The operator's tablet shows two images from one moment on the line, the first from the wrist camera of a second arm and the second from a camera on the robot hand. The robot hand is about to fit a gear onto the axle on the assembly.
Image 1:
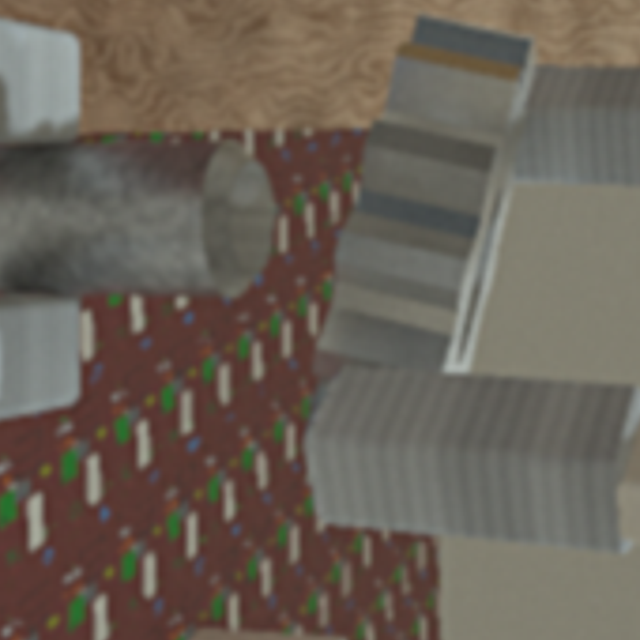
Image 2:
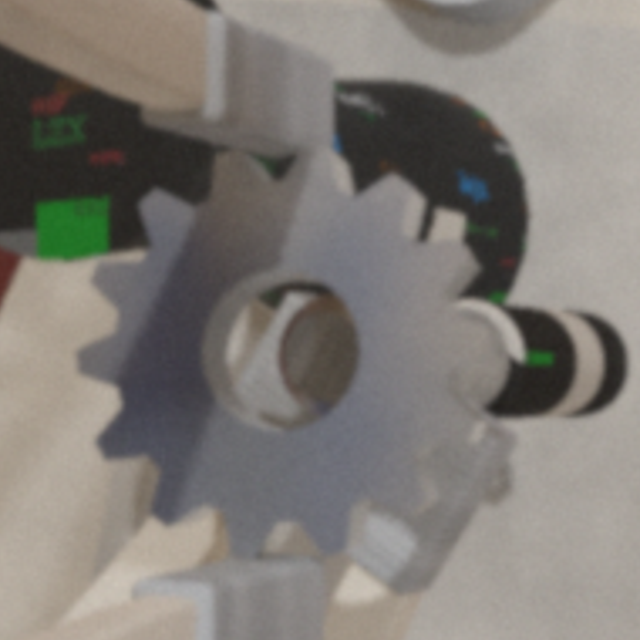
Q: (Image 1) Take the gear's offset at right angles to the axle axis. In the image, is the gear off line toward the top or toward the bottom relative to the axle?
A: Toward the bottom
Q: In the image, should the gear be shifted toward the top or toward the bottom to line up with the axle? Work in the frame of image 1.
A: Toward the top
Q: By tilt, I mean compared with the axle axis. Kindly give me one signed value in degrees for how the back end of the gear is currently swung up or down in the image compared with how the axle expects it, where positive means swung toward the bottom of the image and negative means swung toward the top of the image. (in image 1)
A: +13°
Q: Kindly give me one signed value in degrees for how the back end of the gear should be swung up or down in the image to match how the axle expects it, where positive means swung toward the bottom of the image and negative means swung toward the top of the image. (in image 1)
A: -13°
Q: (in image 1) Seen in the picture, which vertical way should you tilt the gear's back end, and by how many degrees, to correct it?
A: Up, 13°
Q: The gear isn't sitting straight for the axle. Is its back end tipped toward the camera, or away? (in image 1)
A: Away
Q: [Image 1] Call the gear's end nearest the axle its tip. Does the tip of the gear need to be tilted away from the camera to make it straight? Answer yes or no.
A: yes
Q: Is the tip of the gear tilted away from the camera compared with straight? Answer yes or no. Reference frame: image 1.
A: no
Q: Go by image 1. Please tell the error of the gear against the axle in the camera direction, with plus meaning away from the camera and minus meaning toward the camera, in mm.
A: +1 mm
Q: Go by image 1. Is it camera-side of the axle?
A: No.
